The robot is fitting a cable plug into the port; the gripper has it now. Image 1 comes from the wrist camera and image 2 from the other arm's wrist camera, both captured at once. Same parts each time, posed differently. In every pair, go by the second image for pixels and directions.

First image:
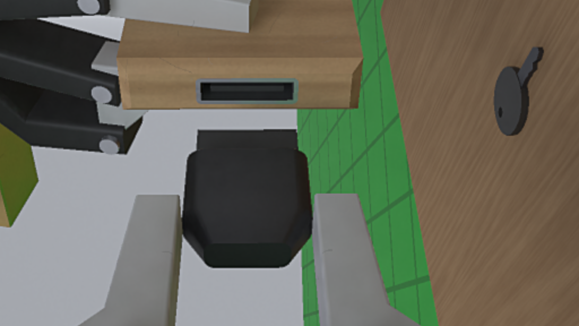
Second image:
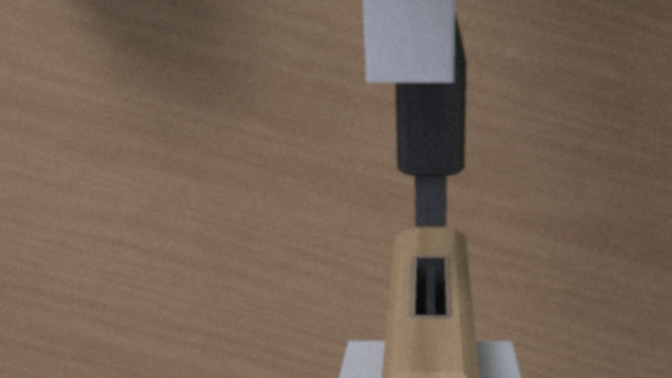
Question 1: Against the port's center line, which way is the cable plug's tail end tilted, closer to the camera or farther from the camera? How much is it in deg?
0 deg
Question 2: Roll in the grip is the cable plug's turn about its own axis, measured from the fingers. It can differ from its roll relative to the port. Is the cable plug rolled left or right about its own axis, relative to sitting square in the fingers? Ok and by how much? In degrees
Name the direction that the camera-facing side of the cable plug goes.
0 deg
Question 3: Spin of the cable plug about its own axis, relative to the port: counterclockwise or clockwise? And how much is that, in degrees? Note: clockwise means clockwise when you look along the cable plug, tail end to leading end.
0 deg
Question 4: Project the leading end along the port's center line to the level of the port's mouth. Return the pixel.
[430, 284]

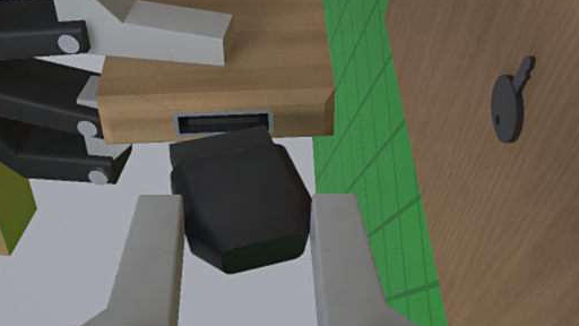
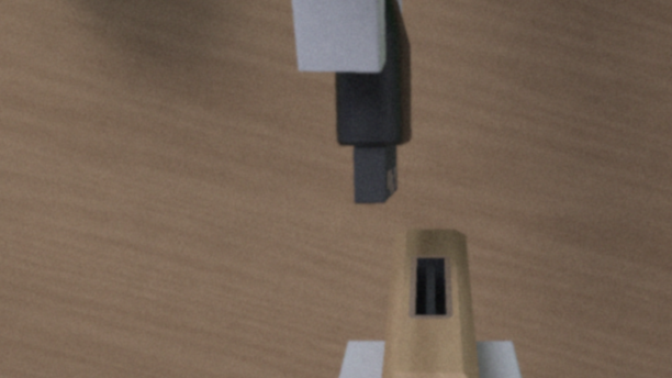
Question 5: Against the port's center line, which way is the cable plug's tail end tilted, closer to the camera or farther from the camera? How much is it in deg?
17 deg farther
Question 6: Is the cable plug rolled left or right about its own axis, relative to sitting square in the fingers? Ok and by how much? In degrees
0 deg
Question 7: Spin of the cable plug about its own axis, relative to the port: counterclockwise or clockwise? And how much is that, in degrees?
3 deg clockwise
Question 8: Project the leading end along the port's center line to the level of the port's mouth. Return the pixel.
[380, 285]

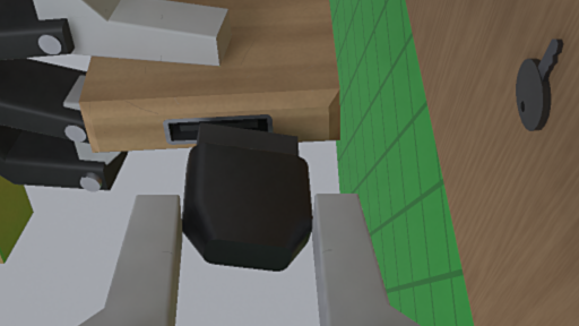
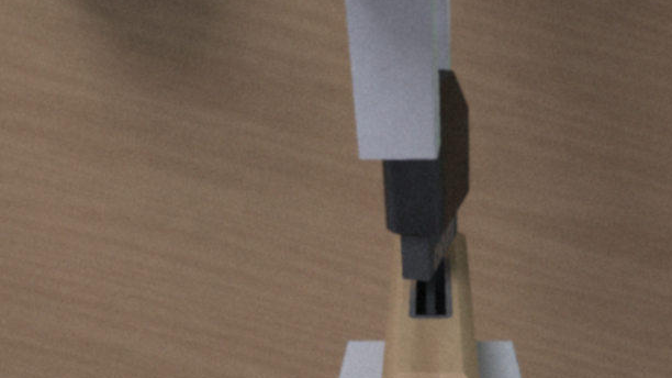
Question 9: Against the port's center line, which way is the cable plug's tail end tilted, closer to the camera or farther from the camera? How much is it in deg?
1 deg farther
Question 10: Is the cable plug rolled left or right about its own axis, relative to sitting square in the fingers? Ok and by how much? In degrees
11 deg left
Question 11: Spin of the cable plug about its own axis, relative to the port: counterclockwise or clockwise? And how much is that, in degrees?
15 deg clockwise
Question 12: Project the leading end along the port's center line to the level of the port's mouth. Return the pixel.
[431, 268]

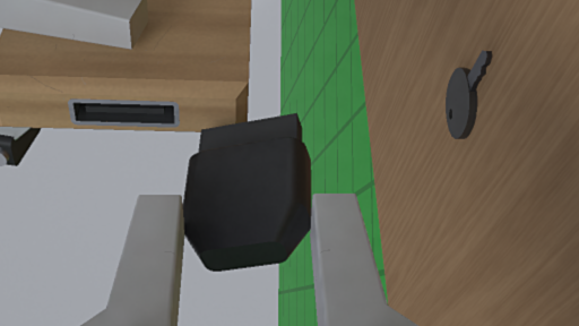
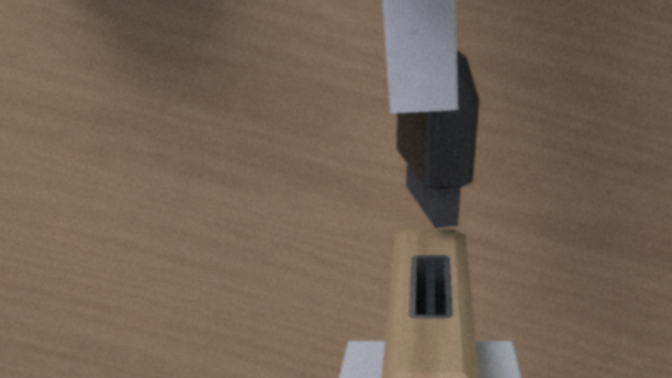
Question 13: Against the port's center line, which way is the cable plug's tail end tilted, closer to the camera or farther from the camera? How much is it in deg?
1 deg closer
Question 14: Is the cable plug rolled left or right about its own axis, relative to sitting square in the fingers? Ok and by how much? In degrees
16 deg right
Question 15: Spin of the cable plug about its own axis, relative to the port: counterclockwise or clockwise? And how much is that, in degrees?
17 deg counterclockwise
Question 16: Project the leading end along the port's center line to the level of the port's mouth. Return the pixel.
[430, 221]
